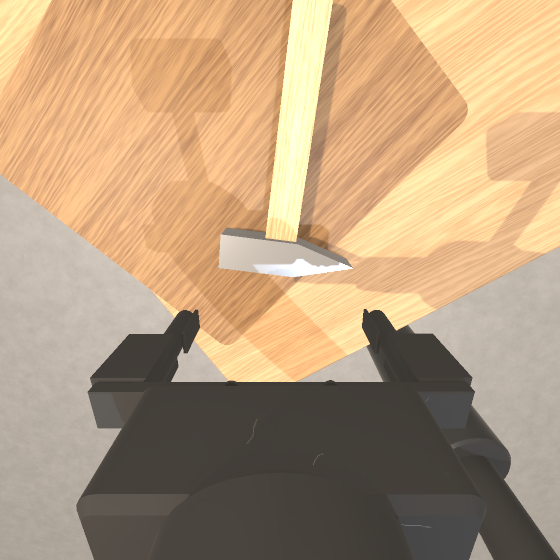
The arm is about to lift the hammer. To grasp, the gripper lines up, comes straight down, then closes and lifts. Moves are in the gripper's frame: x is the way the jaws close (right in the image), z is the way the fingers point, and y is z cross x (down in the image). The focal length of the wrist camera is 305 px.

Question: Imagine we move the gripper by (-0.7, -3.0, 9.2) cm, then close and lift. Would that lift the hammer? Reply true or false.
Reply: true

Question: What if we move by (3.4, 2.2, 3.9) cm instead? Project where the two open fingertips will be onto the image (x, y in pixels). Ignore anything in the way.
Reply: (263, 320) and (393, 320)

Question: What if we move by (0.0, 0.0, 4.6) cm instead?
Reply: (215, 287) and (346, 287)

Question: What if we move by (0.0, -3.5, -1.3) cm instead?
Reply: (185, 267) and (376, 267)

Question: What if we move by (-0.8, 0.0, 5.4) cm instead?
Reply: (206, 284) and (333, 283)

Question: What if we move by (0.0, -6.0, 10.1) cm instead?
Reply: (223, 193) and (338, 193)

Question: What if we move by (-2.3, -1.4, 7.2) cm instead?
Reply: (191, 258) and (311, 258)

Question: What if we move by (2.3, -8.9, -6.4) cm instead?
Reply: (194, 137) and (539, 136)

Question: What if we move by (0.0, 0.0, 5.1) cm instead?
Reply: (216, 285) and (344, 285)
